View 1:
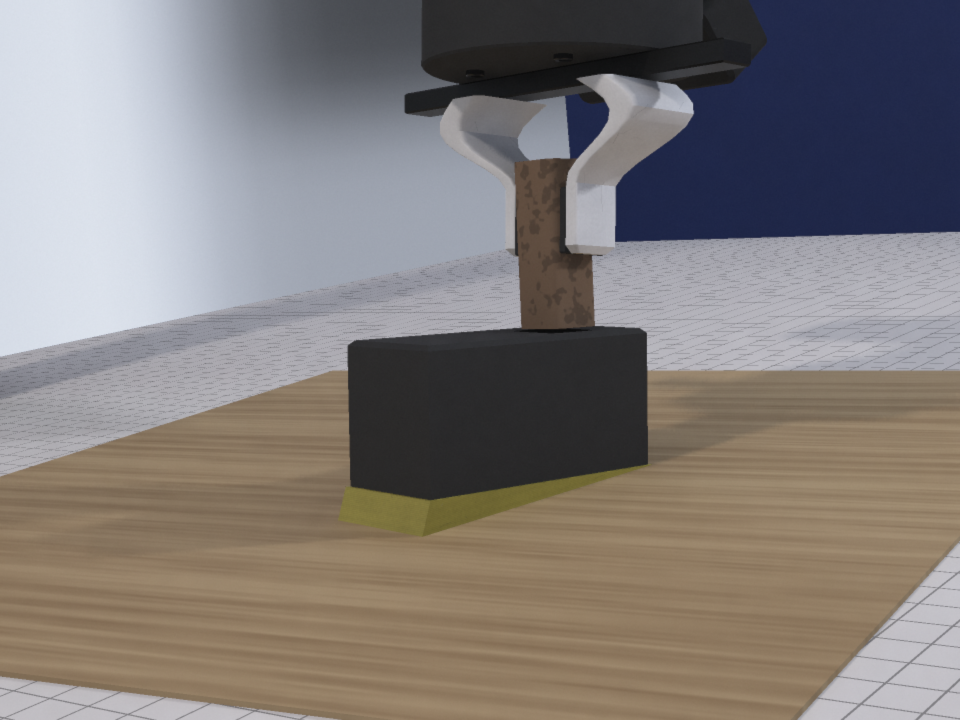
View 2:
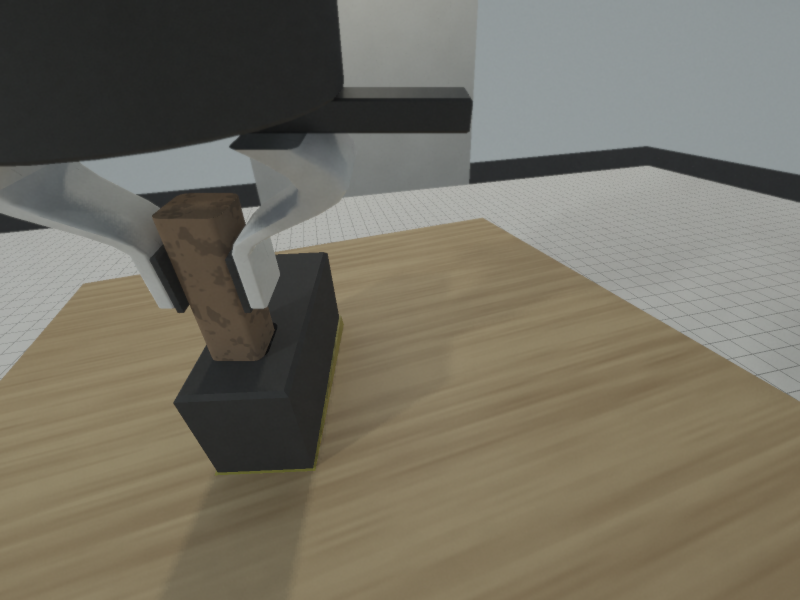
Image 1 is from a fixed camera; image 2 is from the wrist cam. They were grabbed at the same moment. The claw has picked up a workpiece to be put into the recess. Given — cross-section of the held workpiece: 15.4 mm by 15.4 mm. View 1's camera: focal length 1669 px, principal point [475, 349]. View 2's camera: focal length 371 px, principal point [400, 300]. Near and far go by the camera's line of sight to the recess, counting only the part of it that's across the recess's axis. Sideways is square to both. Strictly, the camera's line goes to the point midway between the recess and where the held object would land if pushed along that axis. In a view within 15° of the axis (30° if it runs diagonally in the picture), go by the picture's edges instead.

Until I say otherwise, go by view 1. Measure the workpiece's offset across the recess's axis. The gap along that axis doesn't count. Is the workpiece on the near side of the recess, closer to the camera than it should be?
No
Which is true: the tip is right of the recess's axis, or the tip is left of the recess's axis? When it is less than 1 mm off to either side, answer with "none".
right
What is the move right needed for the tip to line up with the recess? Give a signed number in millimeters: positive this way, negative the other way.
-1.4
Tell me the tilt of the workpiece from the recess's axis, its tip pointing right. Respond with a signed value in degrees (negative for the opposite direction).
2
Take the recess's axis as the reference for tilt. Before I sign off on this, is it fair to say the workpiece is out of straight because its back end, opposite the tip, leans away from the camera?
Yes
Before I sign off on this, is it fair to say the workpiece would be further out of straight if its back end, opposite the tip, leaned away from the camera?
Yes
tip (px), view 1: [558, 327]
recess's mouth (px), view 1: [552, 330]
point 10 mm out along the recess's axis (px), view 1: [552, 292]
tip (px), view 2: [244, 342]
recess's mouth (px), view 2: [247, 340]
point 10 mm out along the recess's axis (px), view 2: [237, 315]
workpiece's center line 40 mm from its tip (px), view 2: [203, 221]
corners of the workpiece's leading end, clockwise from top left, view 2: [228, 326], [276, 326], [262, 360], [209, 361]
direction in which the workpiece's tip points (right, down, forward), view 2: [0.00, 0.80, 0.60]
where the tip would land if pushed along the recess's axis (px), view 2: [245, 344]
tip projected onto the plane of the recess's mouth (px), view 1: [558, 330]
